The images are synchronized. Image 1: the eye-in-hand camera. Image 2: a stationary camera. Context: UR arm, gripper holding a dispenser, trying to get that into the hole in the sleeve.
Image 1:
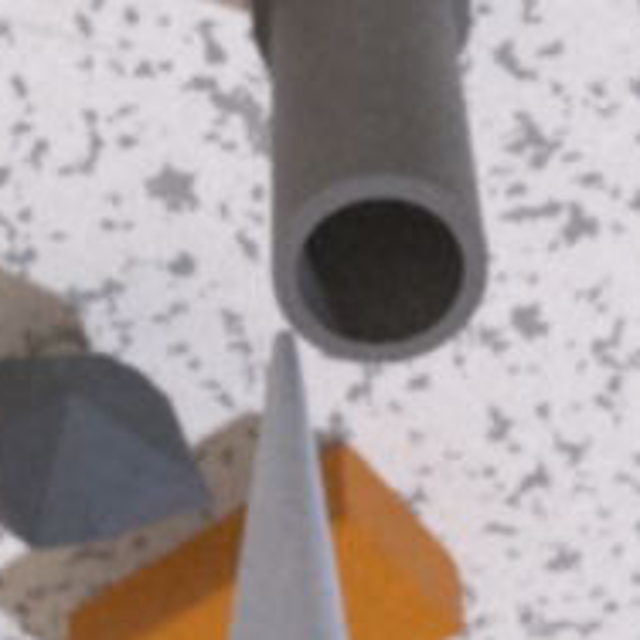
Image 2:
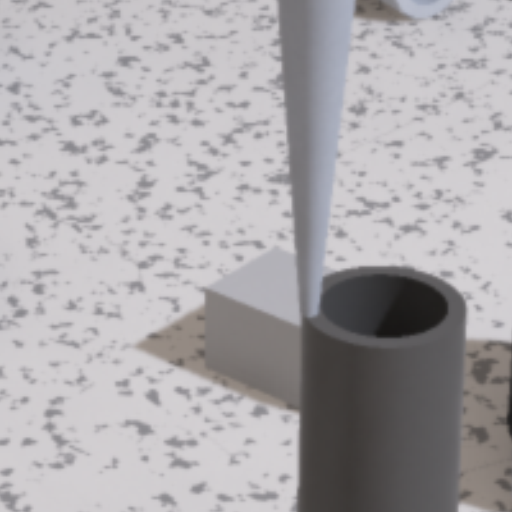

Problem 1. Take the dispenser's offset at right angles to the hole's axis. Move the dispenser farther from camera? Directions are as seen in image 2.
Yes
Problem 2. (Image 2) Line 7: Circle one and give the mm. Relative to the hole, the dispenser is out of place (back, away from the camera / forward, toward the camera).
Forward, toward the camera, 4.9 mm
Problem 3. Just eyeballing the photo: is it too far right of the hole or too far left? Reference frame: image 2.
It's too far left.
